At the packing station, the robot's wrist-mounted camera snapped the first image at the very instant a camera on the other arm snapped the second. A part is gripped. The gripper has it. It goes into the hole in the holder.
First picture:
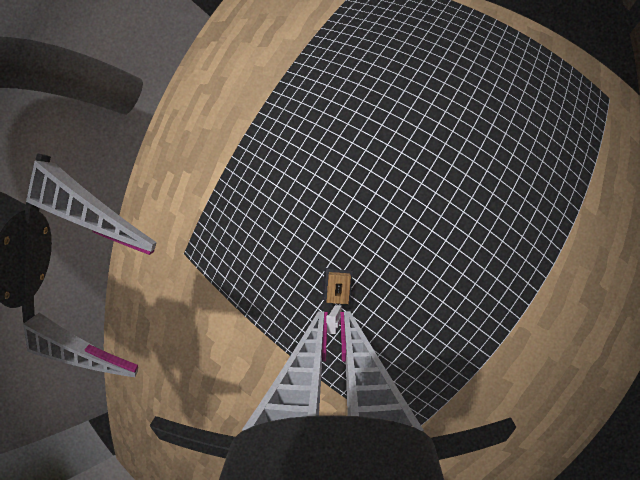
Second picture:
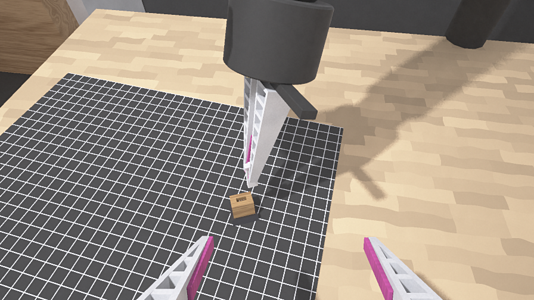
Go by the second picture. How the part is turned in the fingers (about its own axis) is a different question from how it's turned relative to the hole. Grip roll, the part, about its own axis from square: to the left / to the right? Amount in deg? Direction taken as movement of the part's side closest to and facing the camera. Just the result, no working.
0.0 degrees
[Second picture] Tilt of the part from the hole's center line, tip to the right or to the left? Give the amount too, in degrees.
Unclear from this view: somewhere between 16.0 degrees left and 18.0 degrees right. I'd look again from closer, or from another side.
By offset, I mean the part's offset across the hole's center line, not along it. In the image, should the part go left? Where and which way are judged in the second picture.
Yes
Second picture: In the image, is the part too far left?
No
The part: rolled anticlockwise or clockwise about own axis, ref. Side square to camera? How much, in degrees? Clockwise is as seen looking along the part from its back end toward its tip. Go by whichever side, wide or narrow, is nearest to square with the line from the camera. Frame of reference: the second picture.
Hard to tell from this view: somewhere between 14.0 degrees clockwise and 20.0 degrees anticlockwise. I'd look again from closer, or from another side.
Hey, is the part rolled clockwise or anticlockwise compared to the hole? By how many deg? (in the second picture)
4.7 degrees anticlockwise
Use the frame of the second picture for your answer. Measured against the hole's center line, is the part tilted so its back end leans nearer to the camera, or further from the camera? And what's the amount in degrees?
Can't tell exactly from this view: probably between 37.0 degrees nearer and 3.0 degrees nearer. A closer look or another angle would help.
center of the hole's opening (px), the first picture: [338, 289]
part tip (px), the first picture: [338, 311]
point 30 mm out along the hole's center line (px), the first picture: [339, 300]
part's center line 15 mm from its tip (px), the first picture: [334, 318]
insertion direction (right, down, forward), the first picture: [0.05, -0.02, 1.00]
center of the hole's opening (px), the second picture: [241, 199]
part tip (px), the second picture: [252, 185]
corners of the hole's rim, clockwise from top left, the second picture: [235, 198], [245, 196], [246, 199], [236, 202]
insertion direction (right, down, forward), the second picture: [0.06, 0.80, 0.60]
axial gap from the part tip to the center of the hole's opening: 13.4 mm
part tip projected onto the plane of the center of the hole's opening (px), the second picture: [253, 195]
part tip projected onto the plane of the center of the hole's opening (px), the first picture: [338, 306]
